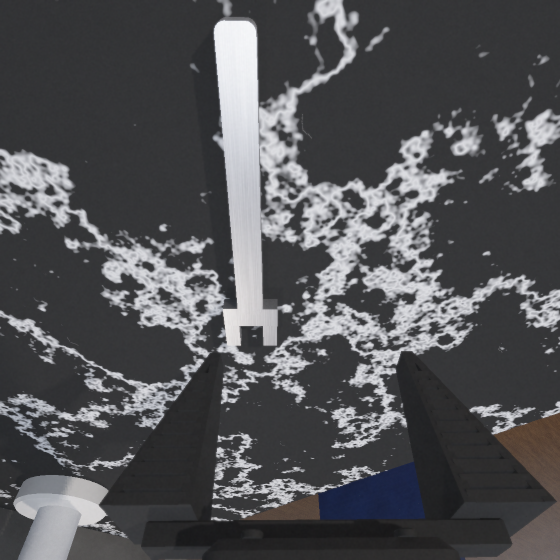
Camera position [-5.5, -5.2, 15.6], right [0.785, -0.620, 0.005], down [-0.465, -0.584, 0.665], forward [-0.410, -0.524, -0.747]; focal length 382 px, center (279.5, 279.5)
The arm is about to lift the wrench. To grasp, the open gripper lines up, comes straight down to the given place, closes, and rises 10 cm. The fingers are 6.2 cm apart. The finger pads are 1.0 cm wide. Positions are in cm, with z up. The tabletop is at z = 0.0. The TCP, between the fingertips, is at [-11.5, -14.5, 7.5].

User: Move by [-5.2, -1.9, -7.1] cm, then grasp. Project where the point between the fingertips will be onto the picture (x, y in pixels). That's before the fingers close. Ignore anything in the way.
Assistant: [247, 309]

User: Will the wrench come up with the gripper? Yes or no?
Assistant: Yes

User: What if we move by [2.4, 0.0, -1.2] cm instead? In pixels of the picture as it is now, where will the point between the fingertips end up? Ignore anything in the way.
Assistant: [365, 307]

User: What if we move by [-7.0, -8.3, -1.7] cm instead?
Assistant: [292, 451]

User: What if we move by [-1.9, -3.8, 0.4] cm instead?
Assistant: [326, 429]

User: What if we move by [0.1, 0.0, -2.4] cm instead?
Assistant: [308, 309]

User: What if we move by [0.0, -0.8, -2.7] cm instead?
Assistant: [317, 316]

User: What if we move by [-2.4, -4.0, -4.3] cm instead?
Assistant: [311, 347]

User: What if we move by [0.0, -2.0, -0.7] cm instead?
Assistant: [337, 370]
